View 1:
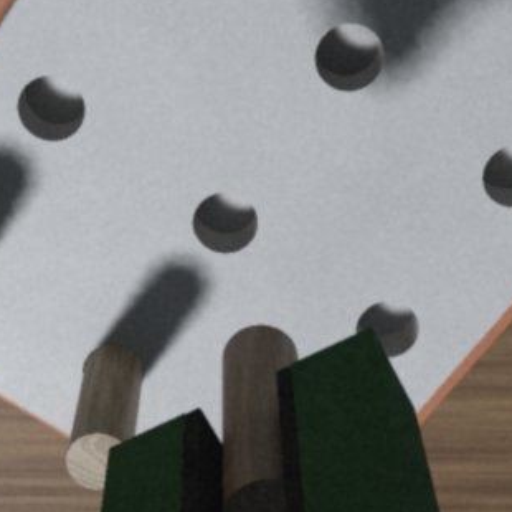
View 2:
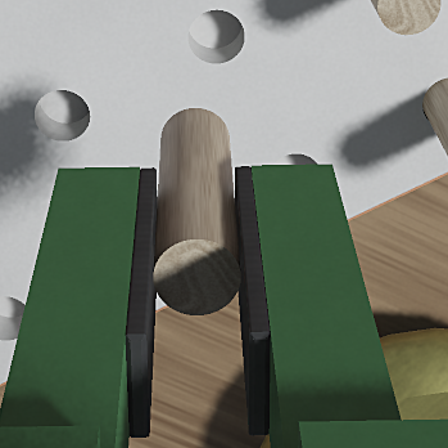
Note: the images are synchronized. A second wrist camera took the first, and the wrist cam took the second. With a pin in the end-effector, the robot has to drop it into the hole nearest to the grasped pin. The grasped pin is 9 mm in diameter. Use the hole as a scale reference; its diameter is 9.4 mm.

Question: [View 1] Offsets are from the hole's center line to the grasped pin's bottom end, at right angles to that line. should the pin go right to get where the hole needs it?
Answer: no
